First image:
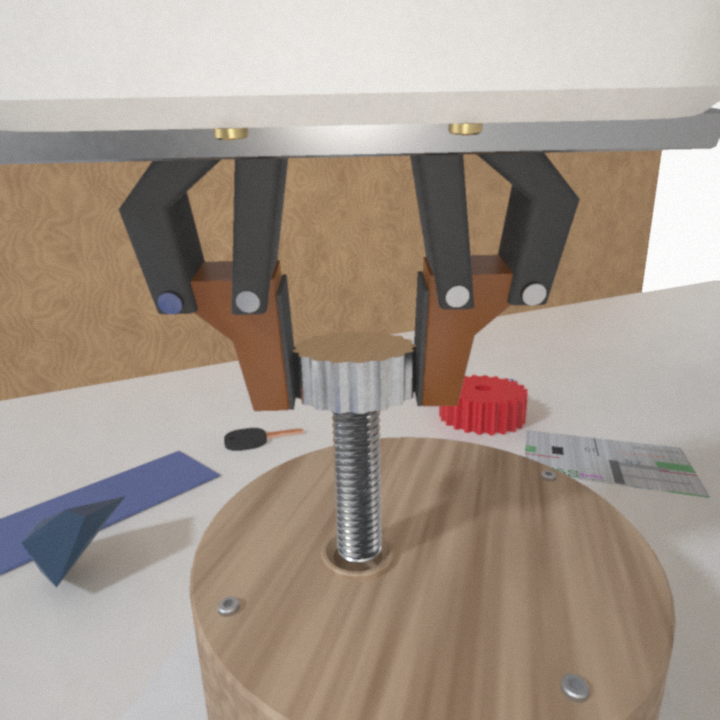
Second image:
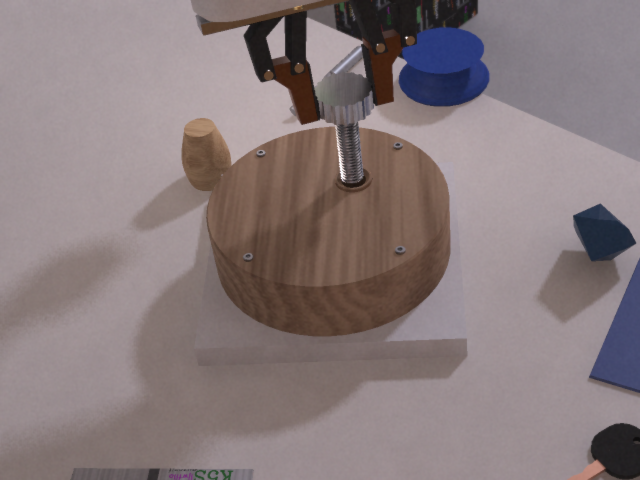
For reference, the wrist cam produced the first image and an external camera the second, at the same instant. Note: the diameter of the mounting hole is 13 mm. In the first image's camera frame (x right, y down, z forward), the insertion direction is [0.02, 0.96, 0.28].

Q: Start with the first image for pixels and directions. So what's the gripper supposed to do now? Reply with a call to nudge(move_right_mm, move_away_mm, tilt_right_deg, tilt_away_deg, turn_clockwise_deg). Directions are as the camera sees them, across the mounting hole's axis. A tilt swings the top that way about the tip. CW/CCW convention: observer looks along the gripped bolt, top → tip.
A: nudge(-0.4, 0.2, 0, 0, 0)
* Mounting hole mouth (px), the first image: (357, 549)
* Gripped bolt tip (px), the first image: (359, 549)
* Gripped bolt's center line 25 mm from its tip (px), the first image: (357, 464)
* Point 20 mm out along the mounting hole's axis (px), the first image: (355, 482)
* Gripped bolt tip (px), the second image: (352, 176)
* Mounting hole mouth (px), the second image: (353, 177)
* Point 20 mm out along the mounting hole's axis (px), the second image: (350, 147)
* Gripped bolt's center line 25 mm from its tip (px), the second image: (348, 139)
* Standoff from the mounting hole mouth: 0 mm
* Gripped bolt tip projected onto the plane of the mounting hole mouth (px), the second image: (352, 177)
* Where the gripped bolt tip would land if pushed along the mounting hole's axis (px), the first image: (359, 549)
